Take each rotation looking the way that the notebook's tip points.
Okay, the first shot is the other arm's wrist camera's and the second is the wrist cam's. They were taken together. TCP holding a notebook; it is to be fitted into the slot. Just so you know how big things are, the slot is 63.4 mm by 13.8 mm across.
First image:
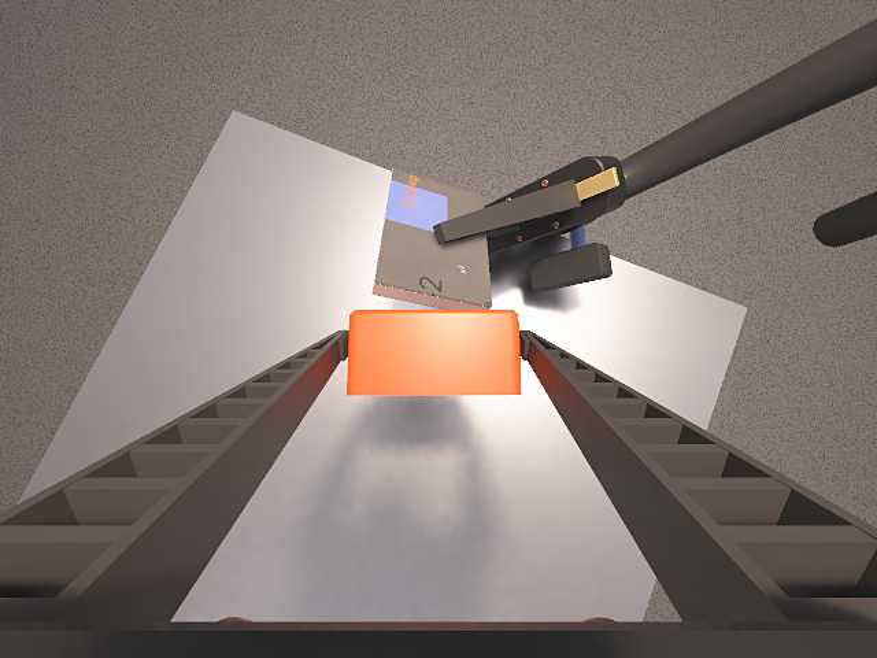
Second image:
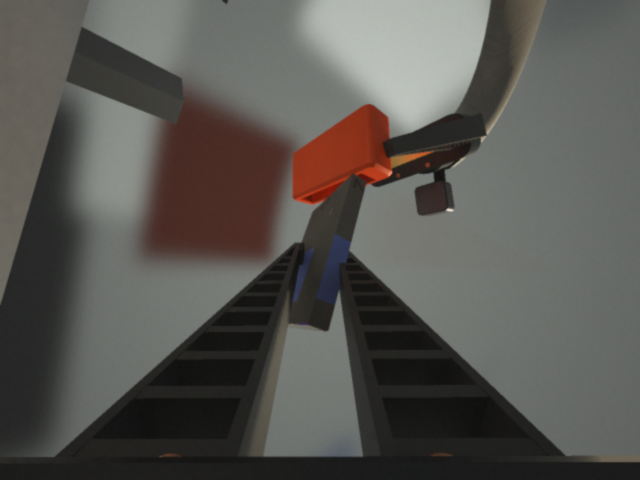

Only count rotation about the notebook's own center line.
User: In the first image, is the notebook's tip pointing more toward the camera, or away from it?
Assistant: Toward
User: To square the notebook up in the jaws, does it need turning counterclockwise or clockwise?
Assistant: Counterclockwise
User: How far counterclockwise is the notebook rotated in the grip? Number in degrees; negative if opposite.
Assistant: -27
